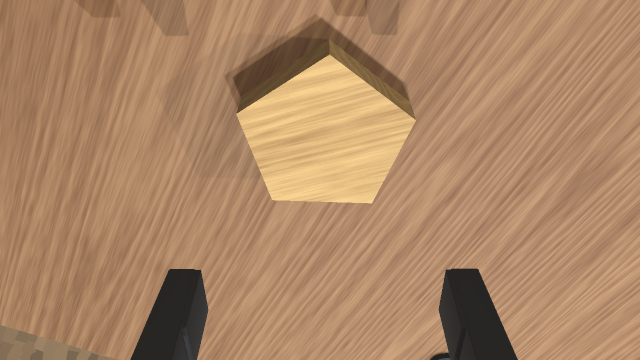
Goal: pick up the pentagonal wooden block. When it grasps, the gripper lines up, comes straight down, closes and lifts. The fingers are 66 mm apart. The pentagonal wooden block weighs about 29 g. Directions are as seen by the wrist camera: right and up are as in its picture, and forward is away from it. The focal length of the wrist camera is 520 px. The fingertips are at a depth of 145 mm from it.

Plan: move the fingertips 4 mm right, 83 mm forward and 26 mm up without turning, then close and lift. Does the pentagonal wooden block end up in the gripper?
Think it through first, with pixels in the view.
Open fingertips: (256, 190) and (406, 190)
Their height above the table: 8 mm
Way in: clear.
The fingers overlap it by 8 mm from their tips.
Width at the pads: 46 mm
Once gripped, the pads press on it about 20° from head-on.
Weight: about 29 g
Center of mass: (325, 132), 27 mm horizontally from the middle of where it's gripped
The pads can hold that.
Answer: Yes
